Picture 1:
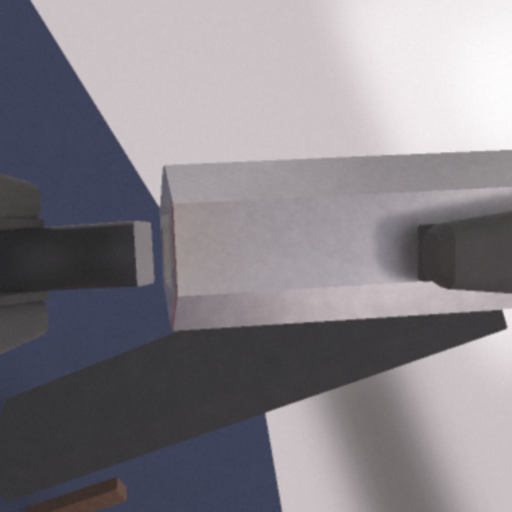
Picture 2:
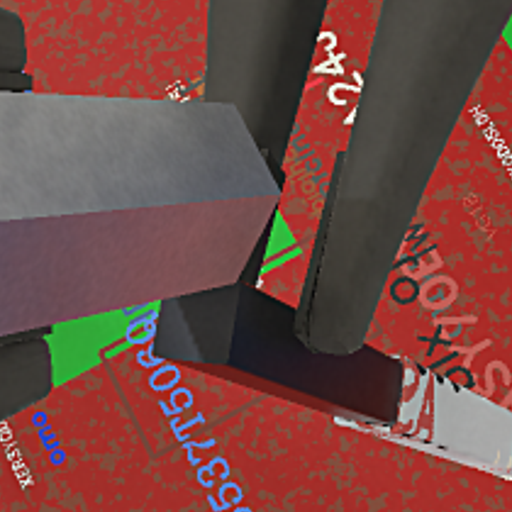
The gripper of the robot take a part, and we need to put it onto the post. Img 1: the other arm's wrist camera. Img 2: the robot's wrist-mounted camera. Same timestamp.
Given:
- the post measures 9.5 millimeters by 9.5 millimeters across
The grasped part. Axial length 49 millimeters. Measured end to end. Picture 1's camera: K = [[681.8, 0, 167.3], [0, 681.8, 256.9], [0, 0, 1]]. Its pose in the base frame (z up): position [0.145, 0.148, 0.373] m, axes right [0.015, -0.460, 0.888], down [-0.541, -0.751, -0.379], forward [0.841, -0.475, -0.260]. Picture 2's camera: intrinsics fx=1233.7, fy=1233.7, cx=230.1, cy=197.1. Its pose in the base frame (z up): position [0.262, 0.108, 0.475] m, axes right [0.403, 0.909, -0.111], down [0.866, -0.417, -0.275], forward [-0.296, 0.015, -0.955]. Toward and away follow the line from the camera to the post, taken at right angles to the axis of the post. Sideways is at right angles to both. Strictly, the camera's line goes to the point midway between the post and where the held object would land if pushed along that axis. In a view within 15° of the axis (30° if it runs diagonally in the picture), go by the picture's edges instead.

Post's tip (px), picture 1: x=144, y=253
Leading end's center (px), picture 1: x=166, y=248
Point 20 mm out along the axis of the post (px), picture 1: x=278, y=245
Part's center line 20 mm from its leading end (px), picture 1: x=316, y=240
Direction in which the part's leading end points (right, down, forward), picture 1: [-1.00, 0.06, -0.08]
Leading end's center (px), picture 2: x=191, y=192
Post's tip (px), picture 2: x=195, y=317
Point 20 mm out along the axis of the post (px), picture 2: x=100, y=278
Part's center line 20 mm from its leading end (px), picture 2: x=84, y=201
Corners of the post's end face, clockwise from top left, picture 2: x=165, y=272, x=241, y=278, x=227, y=365, x=150, y=356
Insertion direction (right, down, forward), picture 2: [0.43, 0.27, 0.86]
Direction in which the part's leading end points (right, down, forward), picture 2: [0.46, -0.04, 0.88]
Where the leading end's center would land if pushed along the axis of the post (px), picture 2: x=218, y=209
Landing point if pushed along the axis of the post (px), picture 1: x=119, y=251
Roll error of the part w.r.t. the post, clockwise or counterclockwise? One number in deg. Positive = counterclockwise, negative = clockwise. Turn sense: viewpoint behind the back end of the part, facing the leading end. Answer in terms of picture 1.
2
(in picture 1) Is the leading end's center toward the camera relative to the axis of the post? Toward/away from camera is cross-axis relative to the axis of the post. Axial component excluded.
Yes
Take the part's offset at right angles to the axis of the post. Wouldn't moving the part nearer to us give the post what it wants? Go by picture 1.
No
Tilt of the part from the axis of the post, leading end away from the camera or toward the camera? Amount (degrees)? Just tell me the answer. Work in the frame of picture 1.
18° toward
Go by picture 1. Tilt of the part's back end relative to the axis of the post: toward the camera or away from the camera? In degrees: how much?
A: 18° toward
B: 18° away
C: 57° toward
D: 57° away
B
